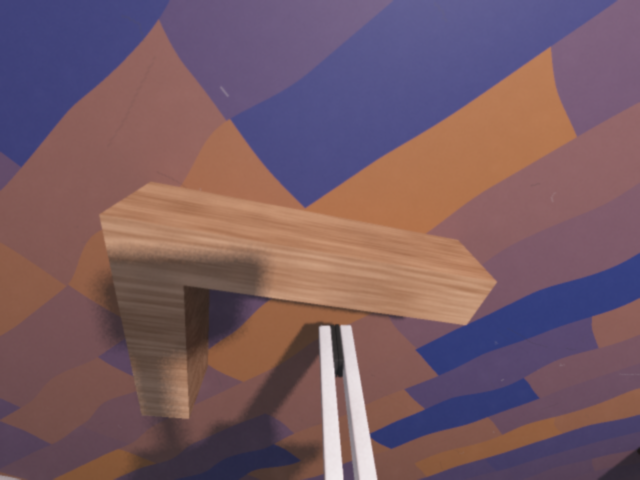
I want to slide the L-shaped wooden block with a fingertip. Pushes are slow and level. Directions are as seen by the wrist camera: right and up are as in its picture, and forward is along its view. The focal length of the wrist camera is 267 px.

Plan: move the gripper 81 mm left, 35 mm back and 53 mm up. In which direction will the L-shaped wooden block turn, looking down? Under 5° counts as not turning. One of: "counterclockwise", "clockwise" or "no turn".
no turn

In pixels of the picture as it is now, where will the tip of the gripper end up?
[127, 224]

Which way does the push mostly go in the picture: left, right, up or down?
left

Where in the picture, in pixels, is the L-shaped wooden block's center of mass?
[249, 290]

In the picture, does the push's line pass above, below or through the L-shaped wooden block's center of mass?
Through it

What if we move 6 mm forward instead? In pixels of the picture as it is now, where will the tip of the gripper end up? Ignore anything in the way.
[333, 328]

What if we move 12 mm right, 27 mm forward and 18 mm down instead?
[352, 346]
